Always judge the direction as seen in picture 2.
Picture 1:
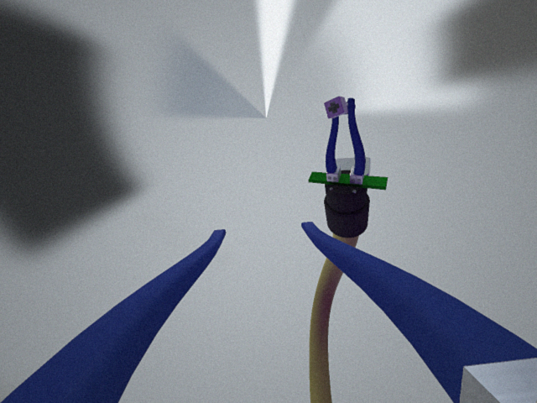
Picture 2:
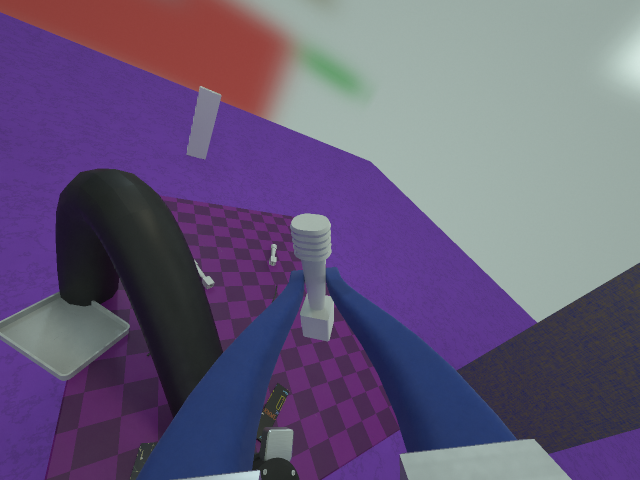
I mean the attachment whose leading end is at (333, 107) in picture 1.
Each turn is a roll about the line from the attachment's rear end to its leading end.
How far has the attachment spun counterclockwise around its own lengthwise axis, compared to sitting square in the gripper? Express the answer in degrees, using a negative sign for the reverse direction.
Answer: -18

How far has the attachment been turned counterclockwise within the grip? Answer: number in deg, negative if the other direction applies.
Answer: -18
